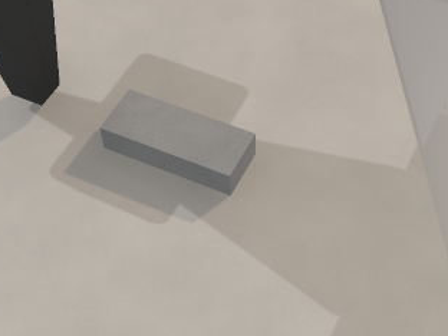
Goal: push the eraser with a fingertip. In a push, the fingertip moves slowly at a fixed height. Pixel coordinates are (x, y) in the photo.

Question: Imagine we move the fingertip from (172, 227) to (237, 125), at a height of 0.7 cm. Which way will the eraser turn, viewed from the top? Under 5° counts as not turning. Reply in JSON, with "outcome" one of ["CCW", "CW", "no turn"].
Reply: {"outcome": "CCW"}
